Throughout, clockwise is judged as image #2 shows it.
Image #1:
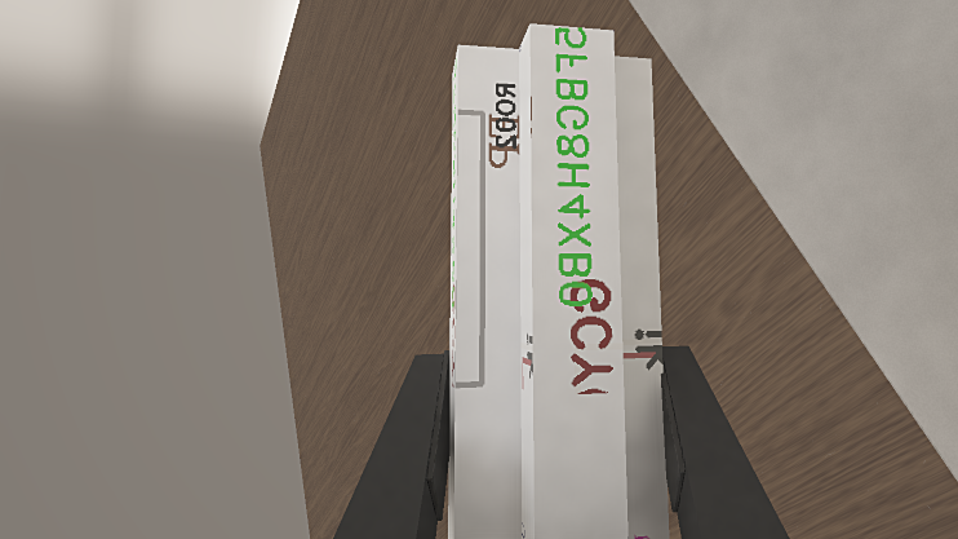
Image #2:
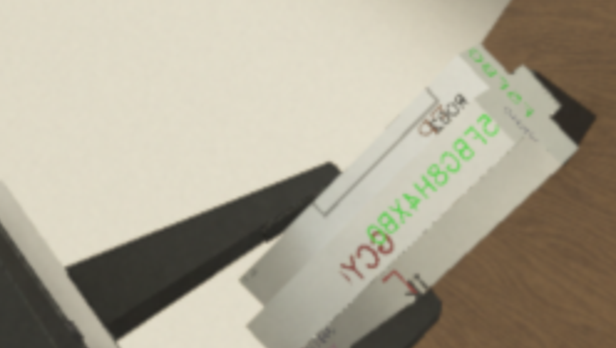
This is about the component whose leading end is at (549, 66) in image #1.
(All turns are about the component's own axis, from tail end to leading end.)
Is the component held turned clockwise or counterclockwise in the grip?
Counterclockwise
